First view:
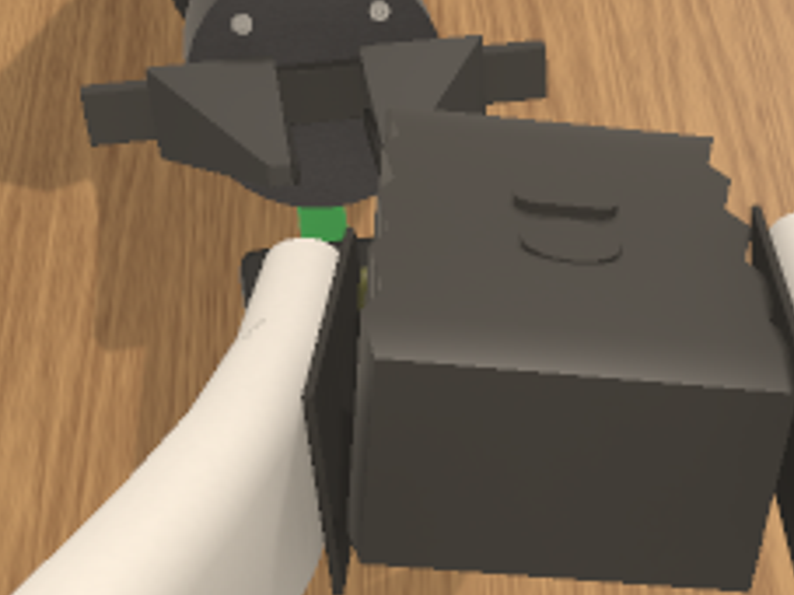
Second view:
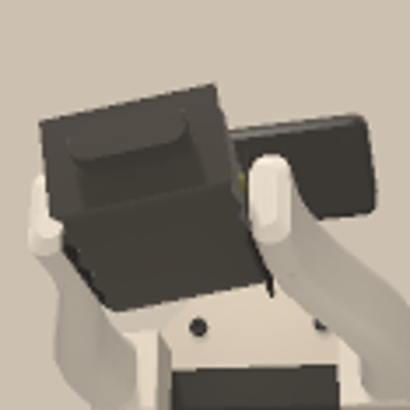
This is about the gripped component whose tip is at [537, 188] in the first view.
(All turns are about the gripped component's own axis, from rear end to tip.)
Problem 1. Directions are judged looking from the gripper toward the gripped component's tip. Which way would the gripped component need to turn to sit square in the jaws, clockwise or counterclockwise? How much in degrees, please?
Counterclockwise, 10°
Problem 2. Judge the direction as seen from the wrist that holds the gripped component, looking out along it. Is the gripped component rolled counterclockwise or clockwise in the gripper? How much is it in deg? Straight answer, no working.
Clockwise, 10°
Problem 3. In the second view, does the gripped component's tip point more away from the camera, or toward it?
Toward
